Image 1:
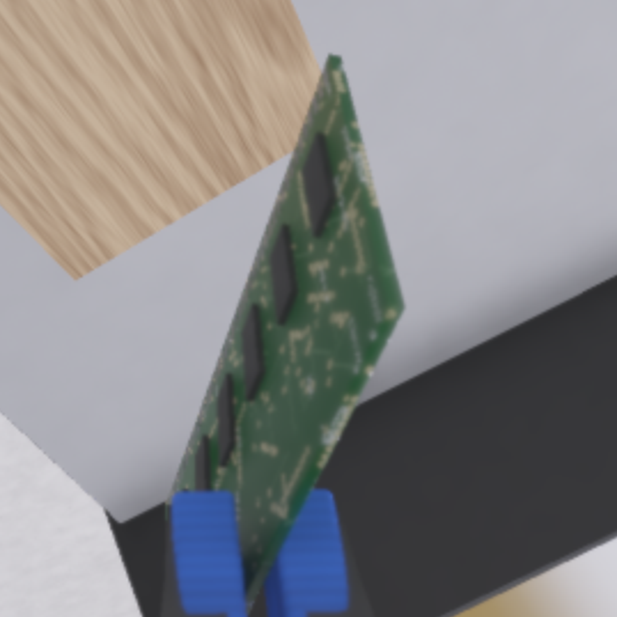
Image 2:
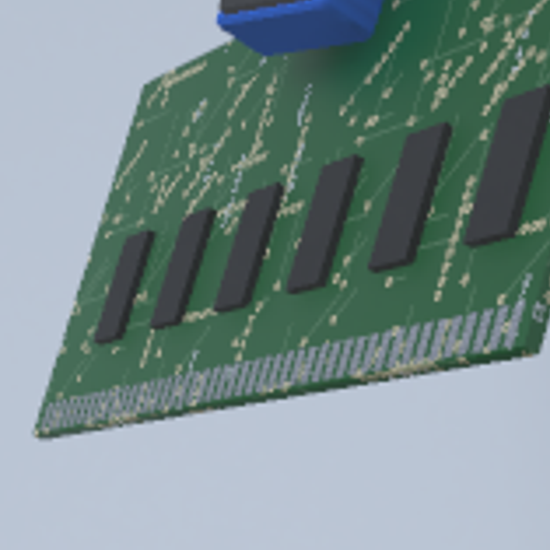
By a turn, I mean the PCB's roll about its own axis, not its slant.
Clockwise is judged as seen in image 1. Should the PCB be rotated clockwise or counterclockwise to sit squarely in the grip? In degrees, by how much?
Counterclockwise, 12°
